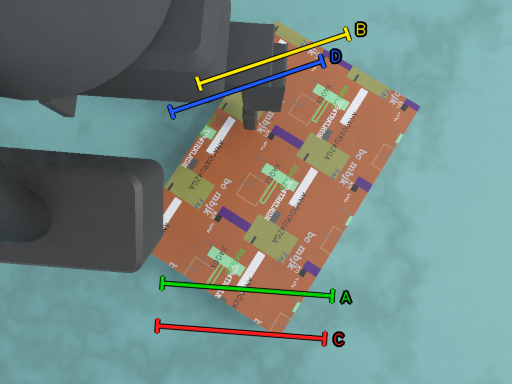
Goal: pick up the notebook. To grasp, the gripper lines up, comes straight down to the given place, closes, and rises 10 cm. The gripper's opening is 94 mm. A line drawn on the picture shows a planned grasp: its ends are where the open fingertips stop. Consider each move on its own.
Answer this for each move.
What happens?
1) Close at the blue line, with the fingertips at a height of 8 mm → A finger hits the notebook on the way in.
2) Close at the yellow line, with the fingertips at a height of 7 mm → It slips out as the fingers close.
